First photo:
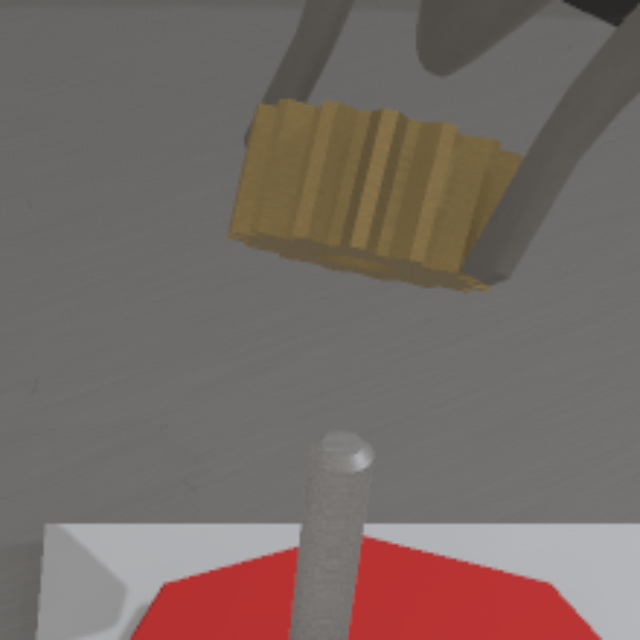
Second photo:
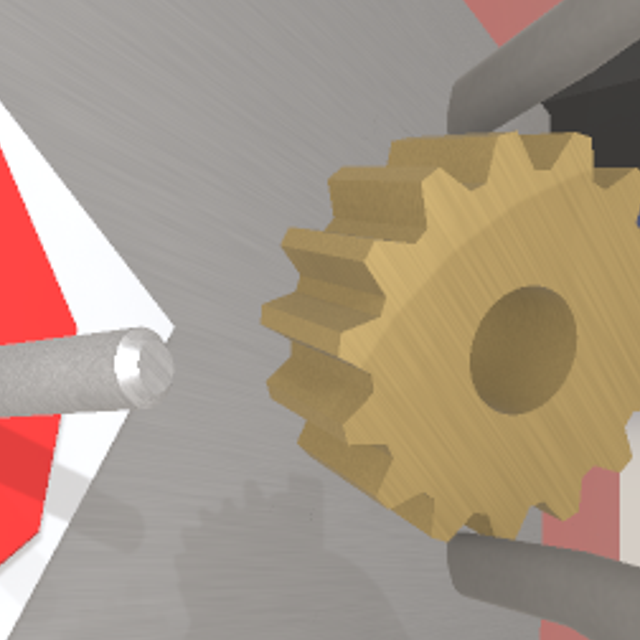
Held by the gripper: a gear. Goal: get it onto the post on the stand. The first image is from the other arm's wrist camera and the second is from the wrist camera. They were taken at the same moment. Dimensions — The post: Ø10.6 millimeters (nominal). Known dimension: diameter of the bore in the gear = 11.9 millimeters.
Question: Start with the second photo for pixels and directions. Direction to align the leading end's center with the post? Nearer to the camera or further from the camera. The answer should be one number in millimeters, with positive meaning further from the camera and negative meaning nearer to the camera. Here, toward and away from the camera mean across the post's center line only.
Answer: -4.9

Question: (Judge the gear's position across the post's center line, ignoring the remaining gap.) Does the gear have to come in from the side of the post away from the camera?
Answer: Yes

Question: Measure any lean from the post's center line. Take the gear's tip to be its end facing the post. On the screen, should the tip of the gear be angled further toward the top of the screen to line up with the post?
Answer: No

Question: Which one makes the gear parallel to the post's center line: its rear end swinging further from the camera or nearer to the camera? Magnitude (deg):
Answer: 33° further

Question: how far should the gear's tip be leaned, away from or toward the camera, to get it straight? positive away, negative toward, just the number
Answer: -33°

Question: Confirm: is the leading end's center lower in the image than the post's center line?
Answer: no
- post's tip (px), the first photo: (342, 443)
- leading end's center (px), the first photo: (356, 262)
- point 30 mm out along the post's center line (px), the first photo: (363, 275)
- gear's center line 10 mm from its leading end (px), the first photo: (374, 189)
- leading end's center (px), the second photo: (422, 322)
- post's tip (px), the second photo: (156, 366)
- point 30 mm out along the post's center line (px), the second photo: (363, 346)
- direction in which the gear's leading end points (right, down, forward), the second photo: [-0.37, -0.29, 0.88]
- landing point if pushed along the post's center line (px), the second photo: (179, 349)
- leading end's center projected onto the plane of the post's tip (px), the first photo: (332, 461)

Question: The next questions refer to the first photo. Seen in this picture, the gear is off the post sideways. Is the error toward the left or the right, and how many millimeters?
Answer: Toward the left, 1.2 mm
